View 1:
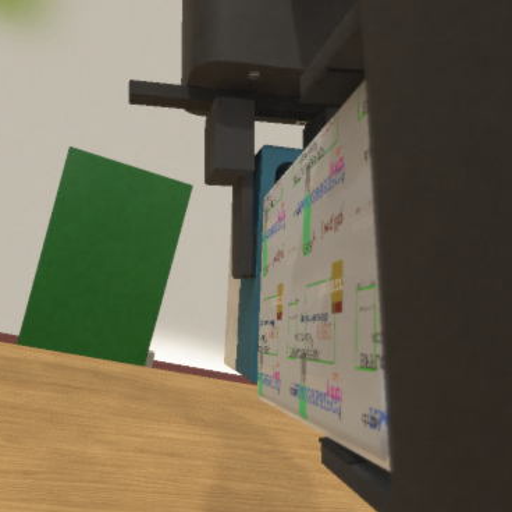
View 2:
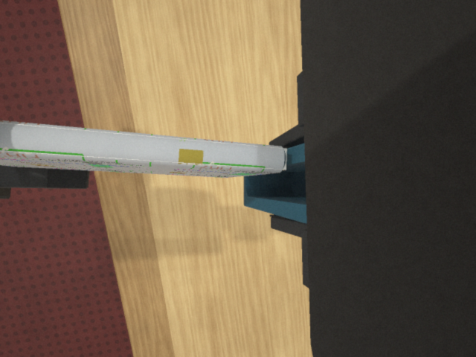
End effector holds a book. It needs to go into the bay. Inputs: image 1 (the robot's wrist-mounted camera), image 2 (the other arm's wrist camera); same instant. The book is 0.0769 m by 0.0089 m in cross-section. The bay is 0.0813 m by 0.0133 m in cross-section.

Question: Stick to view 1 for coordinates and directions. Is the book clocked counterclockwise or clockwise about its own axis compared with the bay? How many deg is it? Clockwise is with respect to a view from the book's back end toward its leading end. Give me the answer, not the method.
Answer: 0°
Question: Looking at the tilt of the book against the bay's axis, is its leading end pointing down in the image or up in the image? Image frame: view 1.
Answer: down
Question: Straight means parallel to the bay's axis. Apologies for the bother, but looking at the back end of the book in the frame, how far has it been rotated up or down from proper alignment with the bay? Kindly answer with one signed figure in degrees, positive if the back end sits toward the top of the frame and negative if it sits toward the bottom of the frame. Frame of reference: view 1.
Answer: +4°
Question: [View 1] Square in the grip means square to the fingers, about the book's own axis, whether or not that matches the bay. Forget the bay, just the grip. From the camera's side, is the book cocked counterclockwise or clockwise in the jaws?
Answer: clockwise
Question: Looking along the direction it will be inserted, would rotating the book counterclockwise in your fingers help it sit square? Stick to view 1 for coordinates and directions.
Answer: Yes
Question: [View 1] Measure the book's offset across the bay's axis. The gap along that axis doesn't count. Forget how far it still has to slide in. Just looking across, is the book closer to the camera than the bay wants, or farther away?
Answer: closer
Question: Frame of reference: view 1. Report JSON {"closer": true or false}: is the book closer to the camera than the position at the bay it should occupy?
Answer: {"closer": true}
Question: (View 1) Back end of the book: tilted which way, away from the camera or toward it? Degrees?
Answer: Toward the camera, 2°
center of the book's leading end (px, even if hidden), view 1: (271, 293)
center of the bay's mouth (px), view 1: (287, 263)
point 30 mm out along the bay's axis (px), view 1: (314, 257)
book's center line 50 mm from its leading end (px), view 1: (312, 279)
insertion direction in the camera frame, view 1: [-0.25, 0.06, 0.97]
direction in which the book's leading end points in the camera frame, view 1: [-0.21, 0.13, 0.97]
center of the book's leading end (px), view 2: (248, 166)
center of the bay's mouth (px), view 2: (271, 183)
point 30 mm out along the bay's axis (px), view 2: (197, 183)
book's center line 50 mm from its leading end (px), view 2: (129, 158)
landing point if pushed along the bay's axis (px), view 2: (261, 166)
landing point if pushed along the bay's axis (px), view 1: (266, 293)
